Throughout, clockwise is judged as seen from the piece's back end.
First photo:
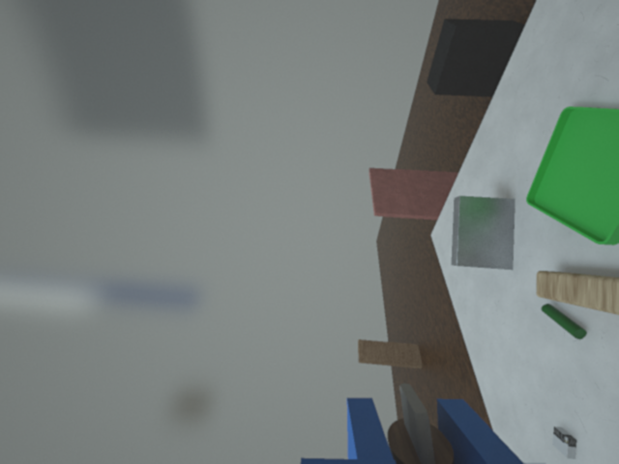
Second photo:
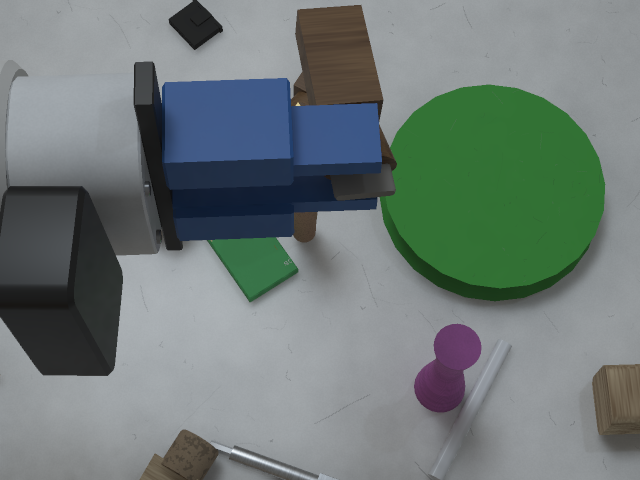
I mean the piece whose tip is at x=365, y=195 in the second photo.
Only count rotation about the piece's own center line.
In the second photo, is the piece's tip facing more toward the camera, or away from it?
toward

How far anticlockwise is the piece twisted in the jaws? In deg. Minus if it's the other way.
4
